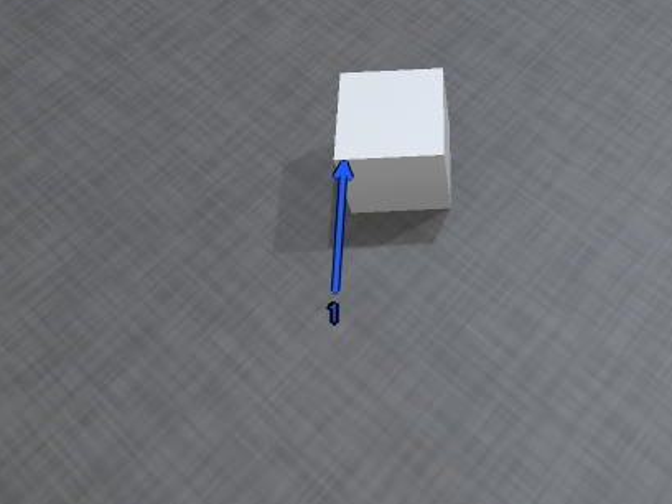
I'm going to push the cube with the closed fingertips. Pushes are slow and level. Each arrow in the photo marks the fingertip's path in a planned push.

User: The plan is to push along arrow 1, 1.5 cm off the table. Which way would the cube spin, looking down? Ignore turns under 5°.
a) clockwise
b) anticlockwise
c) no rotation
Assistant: a
